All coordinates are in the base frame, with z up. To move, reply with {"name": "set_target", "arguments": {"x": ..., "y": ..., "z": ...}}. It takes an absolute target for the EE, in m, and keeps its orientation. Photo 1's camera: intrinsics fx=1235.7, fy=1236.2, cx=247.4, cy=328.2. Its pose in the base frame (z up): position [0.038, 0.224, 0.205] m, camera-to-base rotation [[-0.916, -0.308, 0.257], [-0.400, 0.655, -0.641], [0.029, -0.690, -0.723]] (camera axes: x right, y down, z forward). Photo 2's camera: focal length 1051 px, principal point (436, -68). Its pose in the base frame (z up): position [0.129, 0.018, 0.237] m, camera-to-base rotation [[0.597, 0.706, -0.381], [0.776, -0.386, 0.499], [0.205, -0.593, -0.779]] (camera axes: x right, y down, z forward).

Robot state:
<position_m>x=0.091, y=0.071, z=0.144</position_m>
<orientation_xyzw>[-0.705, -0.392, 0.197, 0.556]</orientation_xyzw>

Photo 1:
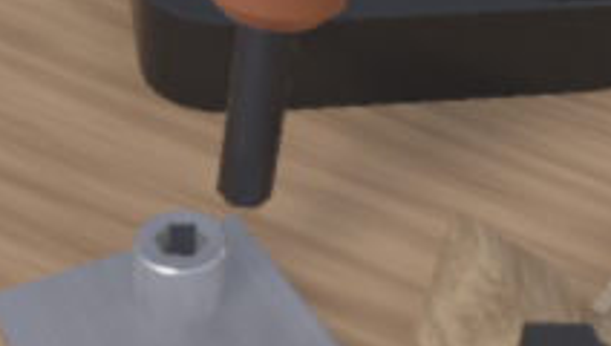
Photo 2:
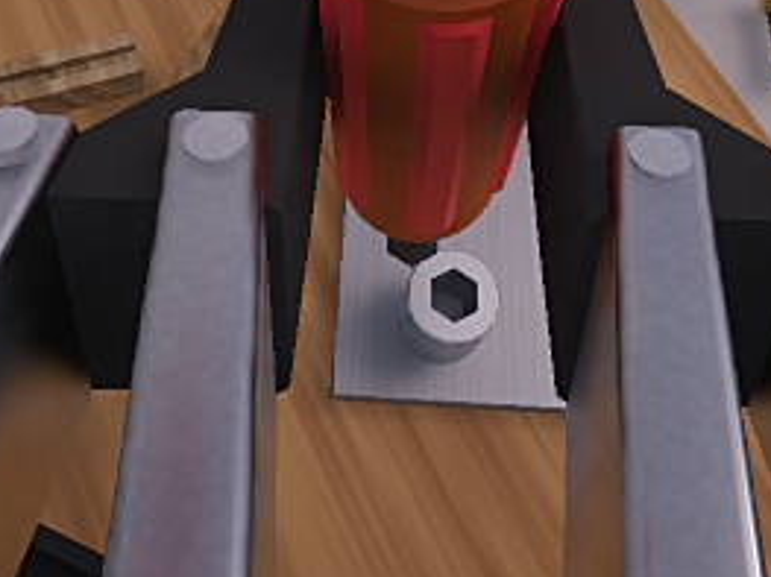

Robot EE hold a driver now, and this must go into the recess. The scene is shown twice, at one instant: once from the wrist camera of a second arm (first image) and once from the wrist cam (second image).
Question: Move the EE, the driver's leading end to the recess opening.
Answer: {"name": "set_target", "arguments": {"x": 0.101, "y": 0.075, "z": 0.134}}
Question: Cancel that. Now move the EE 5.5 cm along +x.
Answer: {"name": "set_target", "arguments": {"x": 0.146, "y": 0.071, "z": 0.144}}
